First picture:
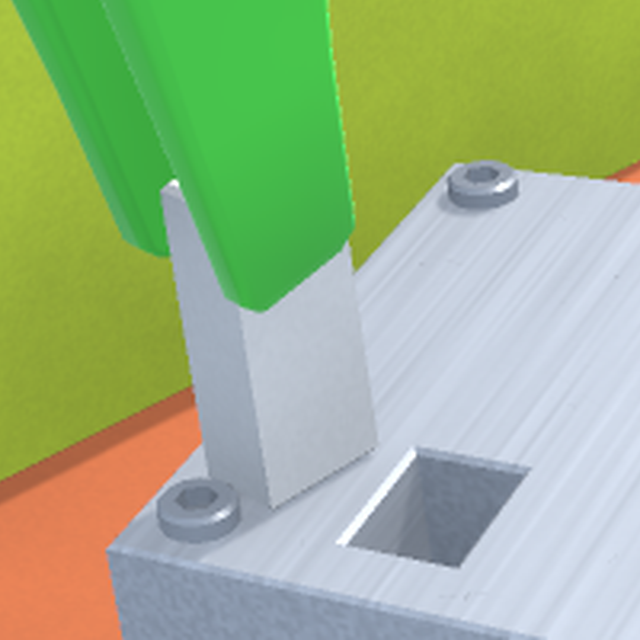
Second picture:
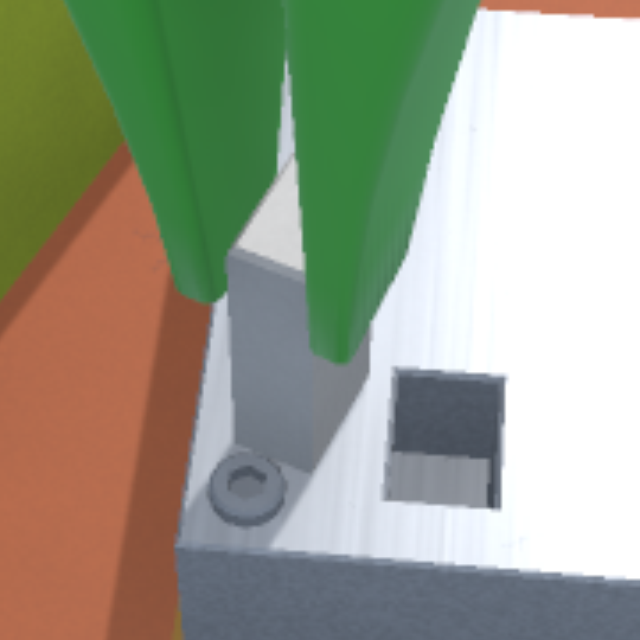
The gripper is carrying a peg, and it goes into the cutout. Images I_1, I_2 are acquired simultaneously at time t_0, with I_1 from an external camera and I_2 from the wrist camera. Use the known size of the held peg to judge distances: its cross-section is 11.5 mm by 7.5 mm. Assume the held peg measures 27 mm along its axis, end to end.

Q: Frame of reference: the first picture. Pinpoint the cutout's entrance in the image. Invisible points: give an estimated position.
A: (435, 504)
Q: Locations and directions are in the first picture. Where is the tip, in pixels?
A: (294, 466)
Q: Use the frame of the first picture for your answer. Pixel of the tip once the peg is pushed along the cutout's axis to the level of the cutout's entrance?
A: (294, 468)
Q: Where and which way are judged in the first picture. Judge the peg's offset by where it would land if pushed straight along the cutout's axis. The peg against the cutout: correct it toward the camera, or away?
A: toward the camera
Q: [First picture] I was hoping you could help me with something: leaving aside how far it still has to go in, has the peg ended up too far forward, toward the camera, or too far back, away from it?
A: back
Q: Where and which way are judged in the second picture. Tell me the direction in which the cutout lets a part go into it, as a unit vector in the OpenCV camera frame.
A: [0.00, 0.60, 0.80]
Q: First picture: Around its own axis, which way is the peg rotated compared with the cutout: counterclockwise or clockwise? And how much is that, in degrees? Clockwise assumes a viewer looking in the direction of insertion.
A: Clockwise, 21 deg
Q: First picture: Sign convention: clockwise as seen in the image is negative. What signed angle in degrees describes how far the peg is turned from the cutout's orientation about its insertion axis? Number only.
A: -21
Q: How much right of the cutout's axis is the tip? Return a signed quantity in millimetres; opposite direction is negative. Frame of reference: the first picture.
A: -10
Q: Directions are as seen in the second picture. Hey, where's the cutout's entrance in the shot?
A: (445, 436)
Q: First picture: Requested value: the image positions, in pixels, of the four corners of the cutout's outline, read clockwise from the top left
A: (416, 449), (524, 469), (455, 564), (344, 540)
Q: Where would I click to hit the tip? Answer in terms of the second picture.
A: (302, 413)
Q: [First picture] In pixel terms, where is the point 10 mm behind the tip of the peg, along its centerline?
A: (277, 357)
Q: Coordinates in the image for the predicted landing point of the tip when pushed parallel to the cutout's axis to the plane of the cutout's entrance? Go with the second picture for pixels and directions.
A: (302, 414)
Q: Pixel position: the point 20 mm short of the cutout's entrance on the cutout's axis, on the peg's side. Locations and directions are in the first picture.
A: (402, 275)
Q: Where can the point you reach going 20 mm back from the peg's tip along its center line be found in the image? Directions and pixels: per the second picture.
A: (303, 268)
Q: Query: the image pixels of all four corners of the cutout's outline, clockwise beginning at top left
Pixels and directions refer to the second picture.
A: (397, 371), (500, 379), (494, 504), (387, 496)
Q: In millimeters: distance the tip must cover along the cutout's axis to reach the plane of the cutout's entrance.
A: 0 mm
